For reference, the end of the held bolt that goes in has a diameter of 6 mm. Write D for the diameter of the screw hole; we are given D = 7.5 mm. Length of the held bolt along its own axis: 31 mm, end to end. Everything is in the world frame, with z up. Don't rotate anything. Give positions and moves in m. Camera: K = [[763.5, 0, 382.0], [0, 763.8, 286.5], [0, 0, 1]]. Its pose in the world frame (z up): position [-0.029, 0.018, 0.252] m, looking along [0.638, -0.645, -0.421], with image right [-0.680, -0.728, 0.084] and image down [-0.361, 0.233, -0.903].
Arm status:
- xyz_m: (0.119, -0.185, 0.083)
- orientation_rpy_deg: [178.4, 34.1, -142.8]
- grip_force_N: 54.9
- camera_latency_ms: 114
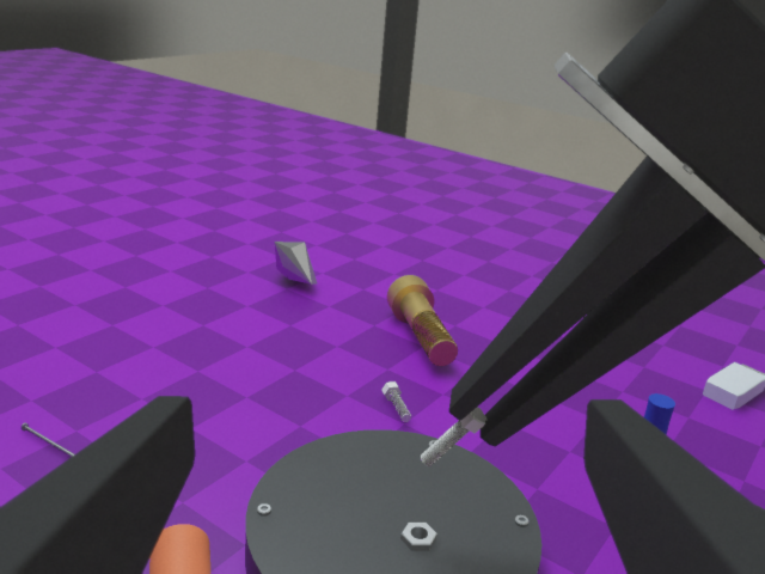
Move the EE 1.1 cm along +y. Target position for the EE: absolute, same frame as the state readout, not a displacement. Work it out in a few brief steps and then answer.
Now at (0.119, -0.185, 0.083)
Move by (0.000, 0.011, 0.000)
x: 0.119 + 0.000 = 0.119
y: -0.185 + 0.011 = -0.174
z: 0.083 + 0.000 = 0.083
Answer: (0.119, -0.174, 0.083)
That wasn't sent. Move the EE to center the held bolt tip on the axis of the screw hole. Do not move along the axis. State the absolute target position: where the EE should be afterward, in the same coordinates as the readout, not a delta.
(0.118, -0.186, 0.083)
